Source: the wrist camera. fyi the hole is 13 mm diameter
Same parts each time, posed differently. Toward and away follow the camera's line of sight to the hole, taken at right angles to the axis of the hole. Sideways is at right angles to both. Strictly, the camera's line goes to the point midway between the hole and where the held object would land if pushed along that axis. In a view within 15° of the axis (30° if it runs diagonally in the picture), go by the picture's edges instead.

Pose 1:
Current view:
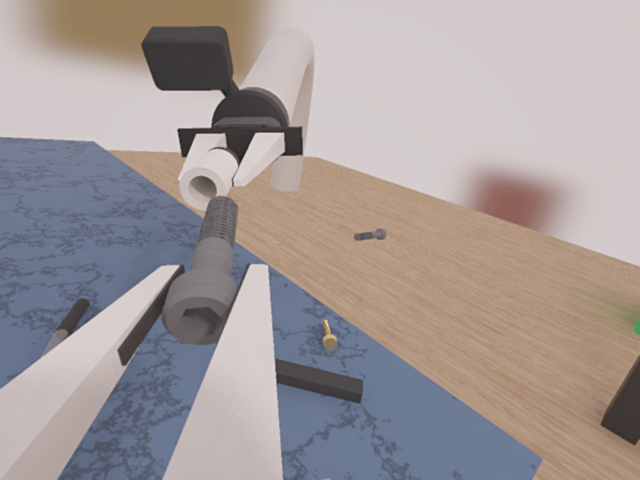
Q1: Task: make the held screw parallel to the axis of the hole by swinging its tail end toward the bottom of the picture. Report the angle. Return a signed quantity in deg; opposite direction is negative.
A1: -6
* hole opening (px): [202, 189]
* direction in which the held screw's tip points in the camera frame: [-0.13, -0.53, 0.84]

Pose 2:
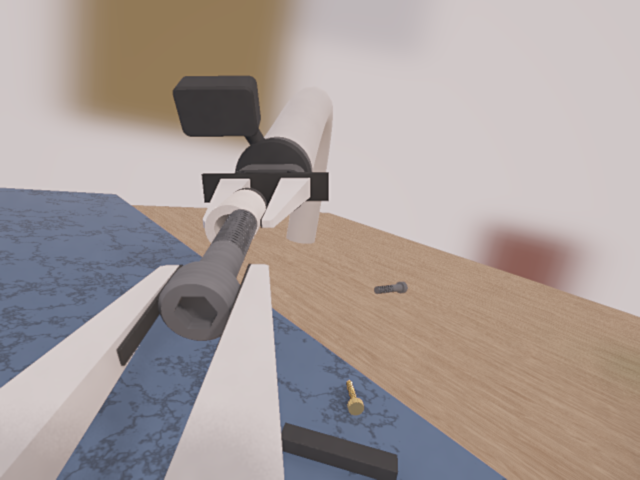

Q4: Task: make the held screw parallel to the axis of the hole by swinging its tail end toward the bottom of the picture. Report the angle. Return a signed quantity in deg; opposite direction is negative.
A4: -6
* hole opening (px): [229, 229]
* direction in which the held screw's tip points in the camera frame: [-0.01, -0.40, 0.91]

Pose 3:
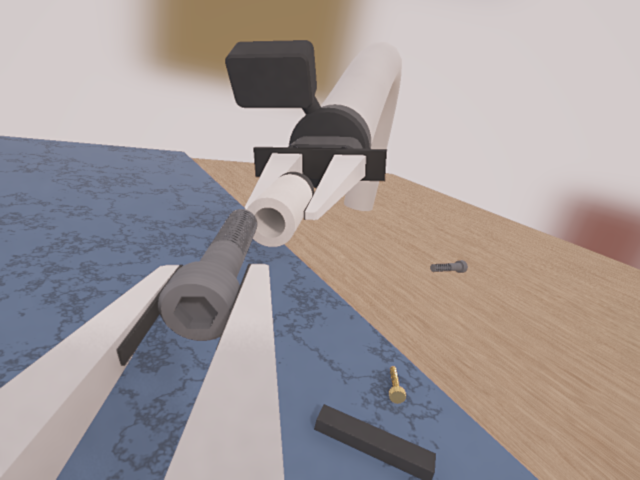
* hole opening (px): [269, 222]
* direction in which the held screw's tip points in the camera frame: [-0.01, -0.40, 0.91]

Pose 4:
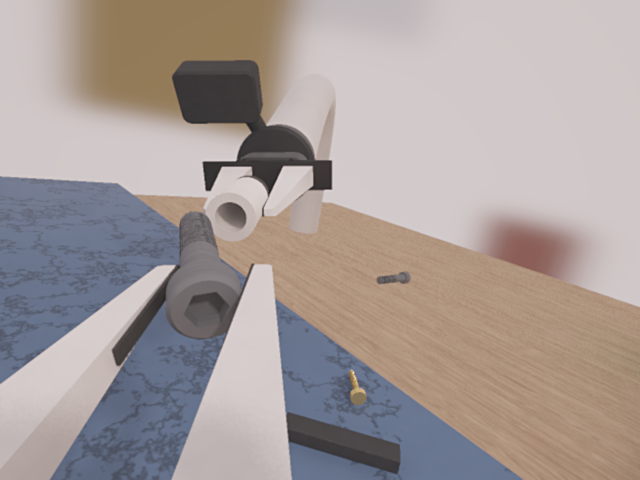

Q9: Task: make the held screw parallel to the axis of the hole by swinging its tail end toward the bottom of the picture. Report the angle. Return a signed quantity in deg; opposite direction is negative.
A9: -4
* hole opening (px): [230, 217]
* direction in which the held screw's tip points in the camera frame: [-0.34, -0.38, 0.86]

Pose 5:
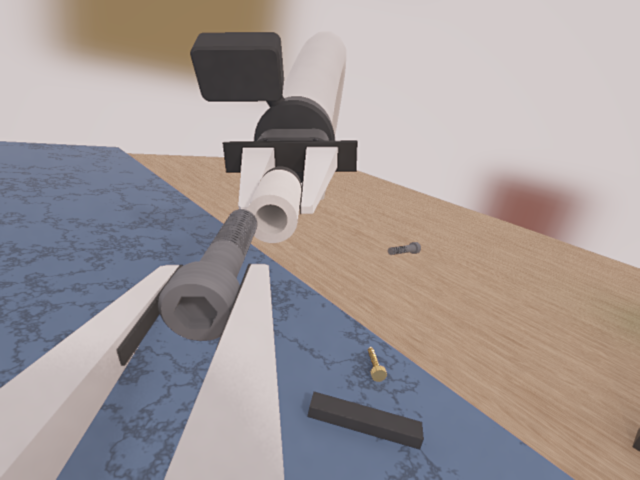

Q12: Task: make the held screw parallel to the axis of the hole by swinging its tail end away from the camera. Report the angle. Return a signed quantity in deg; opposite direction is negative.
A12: 2
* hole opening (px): [271, 219]
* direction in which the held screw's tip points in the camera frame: [-0.01, -0.40, 0.91]

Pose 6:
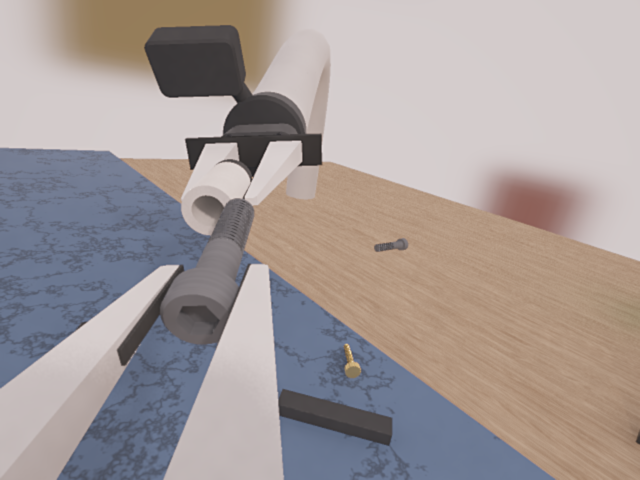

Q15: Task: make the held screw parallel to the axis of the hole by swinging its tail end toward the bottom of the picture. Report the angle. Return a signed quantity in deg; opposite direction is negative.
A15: -5
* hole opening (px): [208, 211]
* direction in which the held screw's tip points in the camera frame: [-0.02, -0.51, 0.86]

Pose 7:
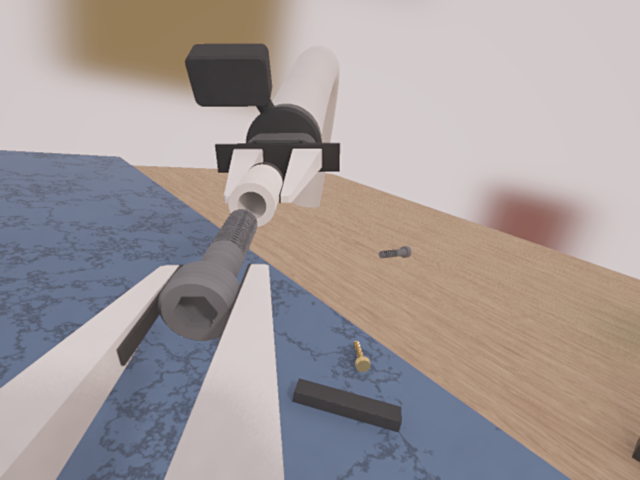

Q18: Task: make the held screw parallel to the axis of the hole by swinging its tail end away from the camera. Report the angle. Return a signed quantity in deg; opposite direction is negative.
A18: 0
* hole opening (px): [251, 205]
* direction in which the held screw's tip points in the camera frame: [-0.01, -0.40, 0.91]

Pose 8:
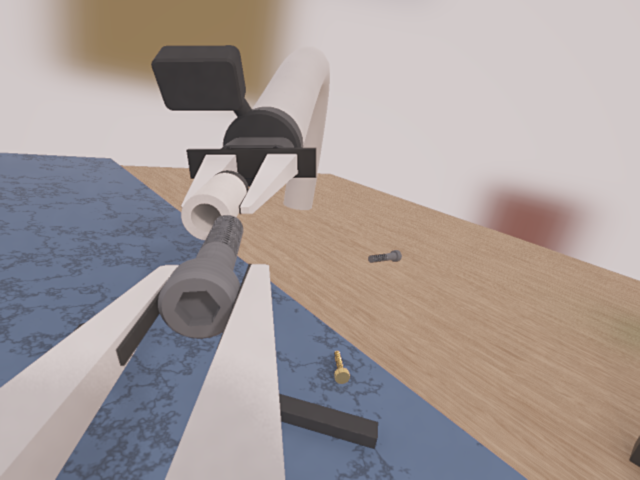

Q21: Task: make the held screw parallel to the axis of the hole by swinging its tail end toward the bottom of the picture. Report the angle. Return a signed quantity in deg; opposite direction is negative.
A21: 3
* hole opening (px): [206, 218]
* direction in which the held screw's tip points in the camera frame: [-0.11, -0.35, 0.93]
